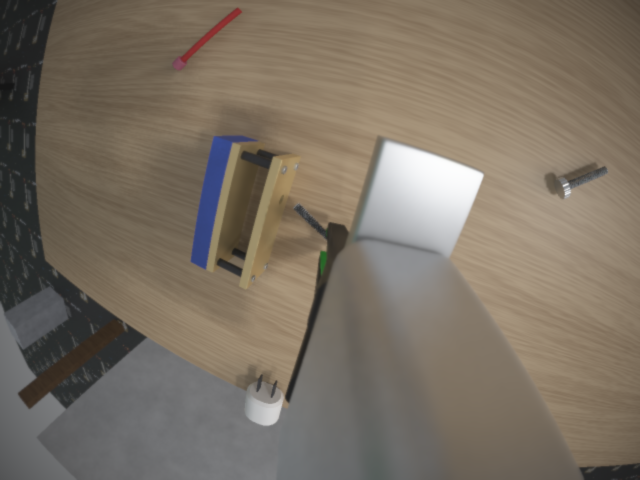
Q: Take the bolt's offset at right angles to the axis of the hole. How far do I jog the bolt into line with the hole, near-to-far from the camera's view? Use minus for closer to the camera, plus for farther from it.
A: +4 mm

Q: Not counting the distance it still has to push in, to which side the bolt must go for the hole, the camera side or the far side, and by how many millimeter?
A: To the far side, 4 mm.

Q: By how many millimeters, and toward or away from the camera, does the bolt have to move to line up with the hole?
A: 4 mm away from the camera.

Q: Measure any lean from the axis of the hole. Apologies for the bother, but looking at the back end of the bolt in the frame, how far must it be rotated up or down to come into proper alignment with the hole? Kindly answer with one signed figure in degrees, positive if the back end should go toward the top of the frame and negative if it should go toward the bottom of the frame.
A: +22°

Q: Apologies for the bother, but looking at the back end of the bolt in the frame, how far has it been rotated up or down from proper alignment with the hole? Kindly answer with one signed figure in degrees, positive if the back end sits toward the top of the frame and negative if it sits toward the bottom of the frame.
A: -22°
